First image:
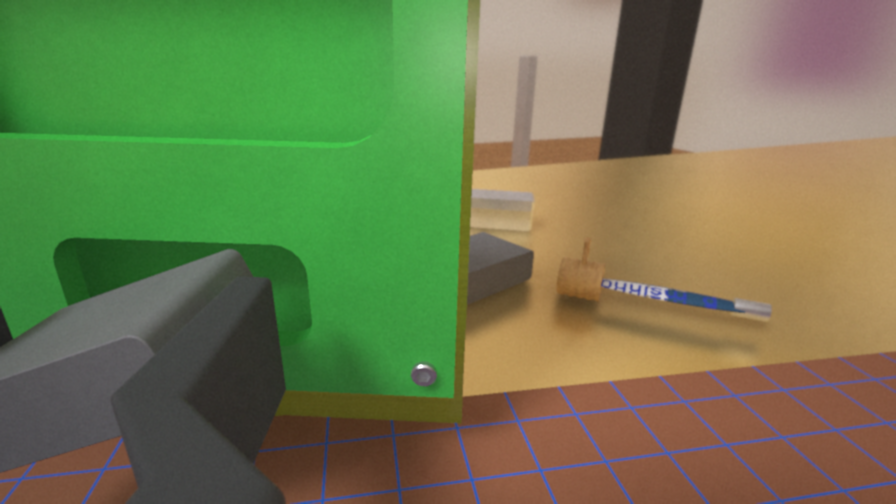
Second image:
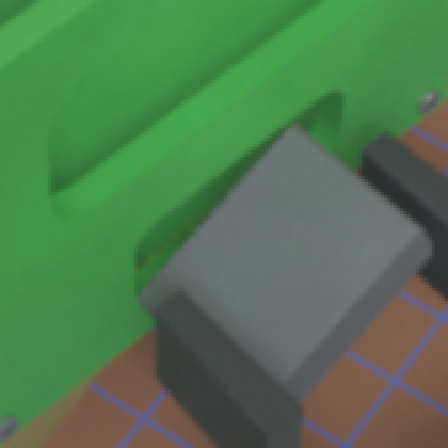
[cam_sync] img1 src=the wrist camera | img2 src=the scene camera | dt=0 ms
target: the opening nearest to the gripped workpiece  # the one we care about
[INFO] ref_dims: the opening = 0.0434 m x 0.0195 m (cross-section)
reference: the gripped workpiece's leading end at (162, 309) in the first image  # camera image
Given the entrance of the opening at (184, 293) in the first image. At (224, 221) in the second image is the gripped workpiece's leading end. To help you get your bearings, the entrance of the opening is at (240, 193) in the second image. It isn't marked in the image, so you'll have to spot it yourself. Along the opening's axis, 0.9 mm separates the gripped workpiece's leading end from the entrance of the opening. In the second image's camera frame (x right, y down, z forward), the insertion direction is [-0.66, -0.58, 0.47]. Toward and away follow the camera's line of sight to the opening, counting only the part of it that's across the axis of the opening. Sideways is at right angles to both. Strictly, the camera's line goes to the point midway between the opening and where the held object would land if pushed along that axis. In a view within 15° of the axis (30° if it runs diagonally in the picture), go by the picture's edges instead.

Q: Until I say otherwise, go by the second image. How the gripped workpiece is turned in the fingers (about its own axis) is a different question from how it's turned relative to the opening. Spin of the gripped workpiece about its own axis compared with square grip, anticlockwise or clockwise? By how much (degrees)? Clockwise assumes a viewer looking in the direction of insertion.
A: anticlockwise, 21°

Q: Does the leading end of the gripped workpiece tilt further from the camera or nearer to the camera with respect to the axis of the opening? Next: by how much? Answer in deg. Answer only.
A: nearer, 1°

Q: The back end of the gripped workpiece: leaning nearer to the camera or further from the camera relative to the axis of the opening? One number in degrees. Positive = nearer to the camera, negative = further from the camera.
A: -1

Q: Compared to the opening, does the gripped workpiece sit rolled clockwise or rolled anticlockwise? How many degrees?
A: anticlockwise, 21°
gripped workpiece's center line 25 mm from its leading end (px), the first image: (48, 408)
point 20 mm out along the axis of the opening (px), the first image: (100, 362)
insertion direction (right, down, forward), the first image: [0.04, -0.39, 0.92]
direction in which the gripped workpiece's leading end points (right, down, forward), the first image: [0.00, -0.39, 0.92]
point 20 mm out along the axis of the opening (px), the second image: (331, 276)
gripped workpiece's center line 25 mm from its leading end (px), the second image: (342, 323)
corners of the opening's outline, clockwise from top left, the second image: (133, 238), (345, 78), (339, 150), (134, 308)
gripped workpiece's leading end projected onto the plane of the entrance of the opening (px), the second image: (220, 217)
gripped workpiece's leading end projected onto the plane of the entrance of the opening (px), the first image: (165, 307)

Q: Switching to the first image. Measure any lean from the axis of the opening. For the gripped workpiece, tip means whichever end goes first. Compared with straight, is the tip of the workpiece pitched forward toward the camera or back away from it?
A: The tip is pitched back away from the camera.

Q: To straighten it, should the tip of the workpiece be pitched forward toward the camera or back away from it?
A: The tip should be pitched forward toward the camera.
